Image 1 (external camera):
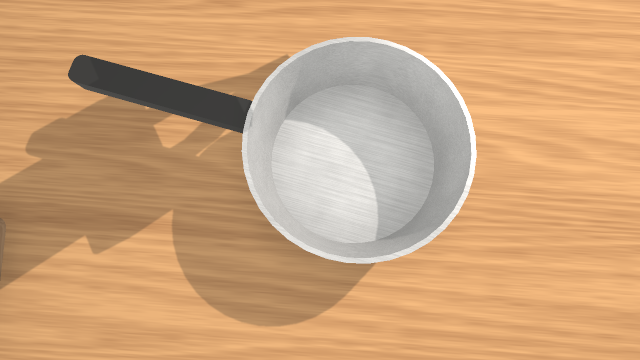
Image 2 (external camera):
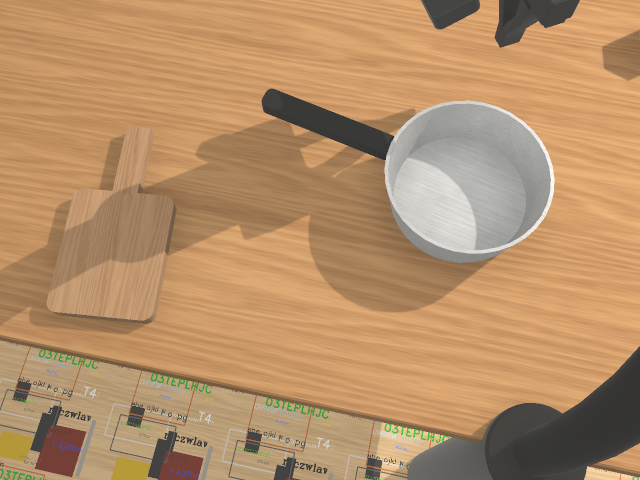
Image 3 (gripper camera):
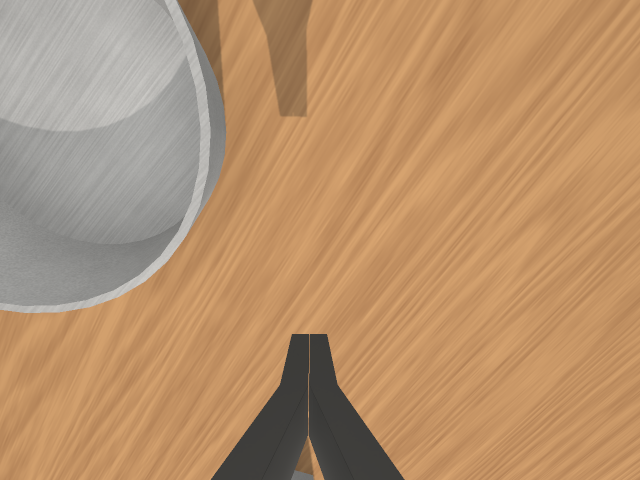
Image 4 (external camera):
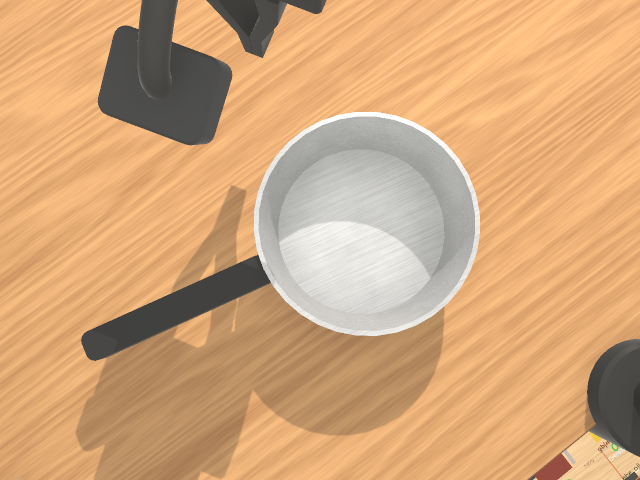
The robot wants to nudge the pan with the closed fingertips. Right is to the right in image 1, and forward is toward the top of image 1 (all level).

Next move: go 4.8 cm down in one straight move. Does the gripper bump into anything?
No.
